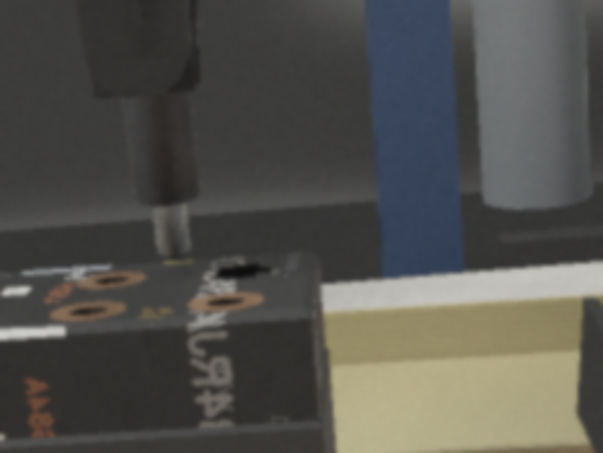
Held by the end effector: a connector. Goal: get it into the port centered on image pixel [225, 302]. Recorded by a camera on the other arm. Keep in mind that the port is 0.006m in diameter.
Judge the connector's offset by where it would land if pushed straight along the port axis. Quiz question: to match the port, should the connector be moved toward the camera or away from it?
Toward it

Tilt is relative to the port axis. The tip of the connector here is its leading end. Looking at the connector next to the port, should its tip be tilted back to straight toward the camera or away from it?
Its tip should be tilted back toward the camera.

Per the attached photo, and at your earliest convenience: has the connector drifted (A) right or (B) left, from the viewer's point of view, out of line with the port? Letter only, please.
B

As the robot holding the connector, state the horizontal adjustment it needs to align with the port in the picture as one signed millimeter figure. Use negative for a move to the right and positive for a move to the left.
-7.4 mm

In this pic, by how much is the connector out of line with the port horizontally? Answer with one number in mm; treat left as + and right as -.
+7.4 mm
